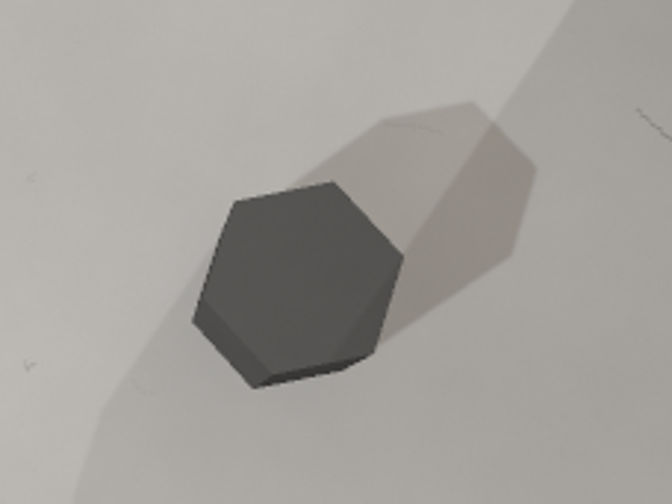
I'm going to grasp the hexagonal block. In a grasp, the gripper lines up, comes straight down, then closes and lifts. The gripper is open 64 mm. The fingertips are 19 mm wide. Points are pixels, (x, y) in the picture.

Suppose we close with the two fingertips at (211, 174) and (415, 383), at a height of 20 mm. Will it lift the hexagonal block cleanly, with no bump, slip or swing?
Yes.
